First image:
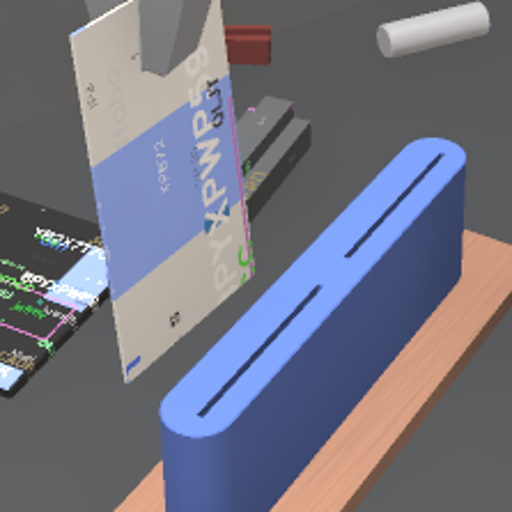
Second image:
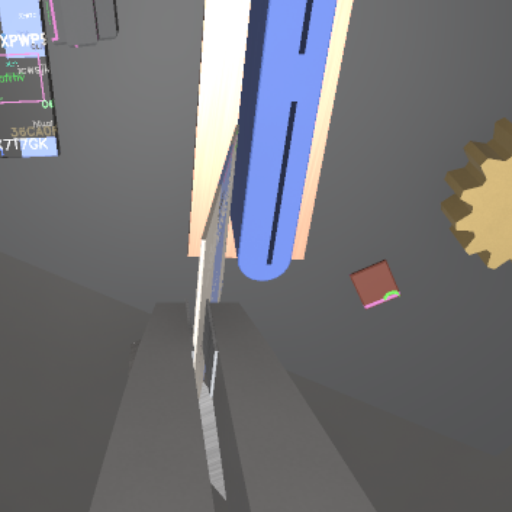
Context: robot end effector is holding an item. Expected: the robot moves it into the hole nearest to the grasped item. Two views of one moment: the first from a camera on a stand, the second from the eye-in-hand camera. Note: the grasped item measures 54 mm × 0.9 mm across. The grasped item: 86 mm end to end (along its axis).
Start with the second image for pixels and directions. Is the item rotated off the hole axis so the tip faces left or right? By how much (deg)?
7° right

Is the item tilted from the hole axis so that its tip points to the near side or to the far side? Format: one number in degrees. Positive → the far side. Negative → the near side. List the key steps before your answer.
Tip at (228, 211)
50 mm back along its center line: (211, 282)
If it were straight, that would be at (243, 300)
The difference has a component of 22.5 px to the near side
At about 3.31 px/mm, that's 22.5 / 3.31 = 6.8 mm
Its tail end leans asin(6.8 / 50) = 8° that way, so its tip points to the far side
=> 8
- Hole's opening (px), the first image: (263, 347)
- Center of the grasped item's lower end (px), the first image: (193, 326)
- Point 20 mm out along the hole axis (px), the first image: (261, 281)
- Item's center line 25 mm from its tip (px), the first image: (179, 233)
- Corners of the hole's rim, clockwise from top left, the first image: (316, 285), (322, 287), (204, 416), (197, 413)
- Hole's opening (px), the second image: (280, 189)
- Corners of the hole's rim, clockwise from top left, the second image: (290, 103), (296, 103), (271, 263), (266, 263)
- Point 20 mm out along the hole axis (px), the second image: (290, 219)
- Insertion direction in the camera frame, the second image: [0.06, -0.59, 0.80]
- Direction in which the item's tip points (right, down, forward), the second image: [0.22, -0.51, 0.83]
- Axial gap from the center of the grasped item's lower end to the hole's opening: 3.9 mm
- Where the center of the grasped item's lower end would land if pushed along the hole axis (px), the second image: (227, 205)
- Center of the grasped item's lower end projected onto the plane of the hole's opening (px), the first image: (193, 339)

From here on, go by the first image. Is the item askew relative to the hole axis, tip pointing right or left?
Right

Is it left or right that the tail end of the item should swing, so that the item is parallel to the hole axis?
Right
